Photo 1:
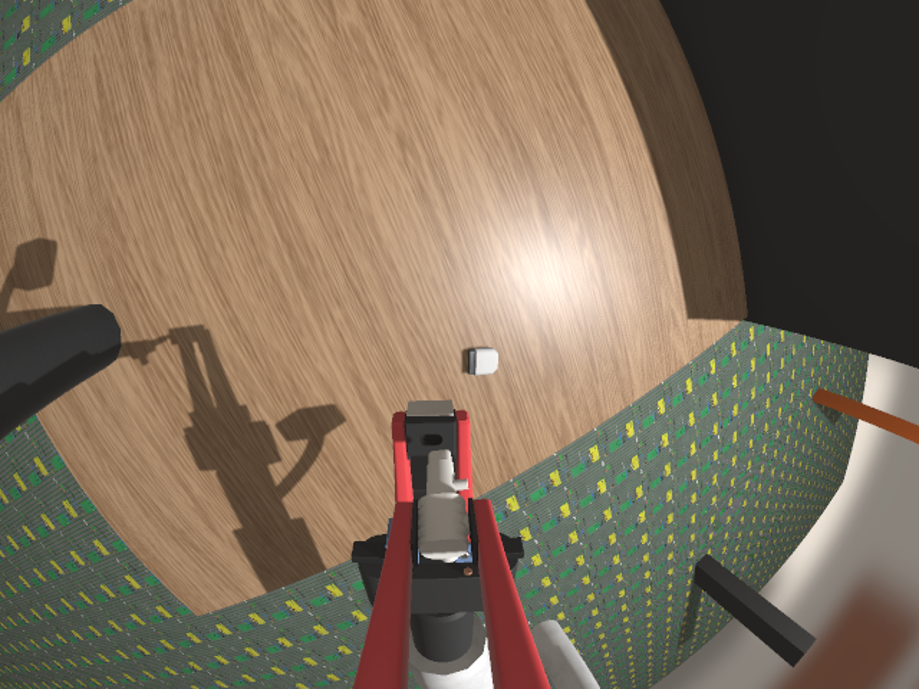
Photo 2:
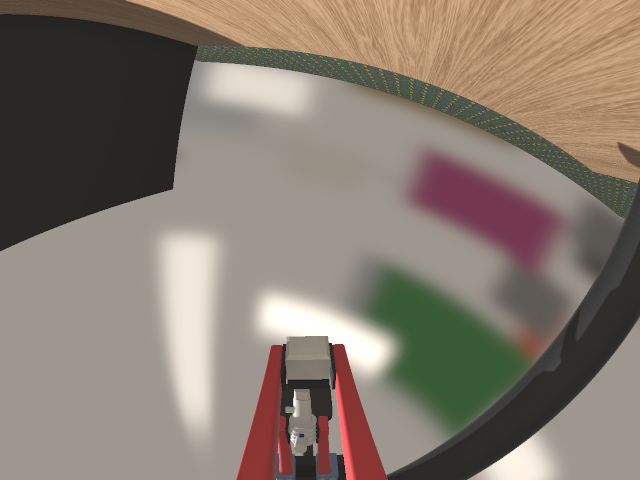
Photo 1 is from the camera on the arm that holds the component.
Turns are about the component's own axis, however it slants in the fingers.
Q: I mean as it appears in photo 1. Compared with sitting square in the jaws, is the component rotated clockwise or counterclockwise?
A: Counterclockwise
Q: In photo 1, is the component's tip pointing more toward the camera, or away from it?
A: Away
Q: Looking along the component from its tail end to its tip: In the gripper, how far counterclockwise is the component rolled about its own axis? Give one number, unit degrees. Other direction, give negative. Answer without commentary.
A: 7
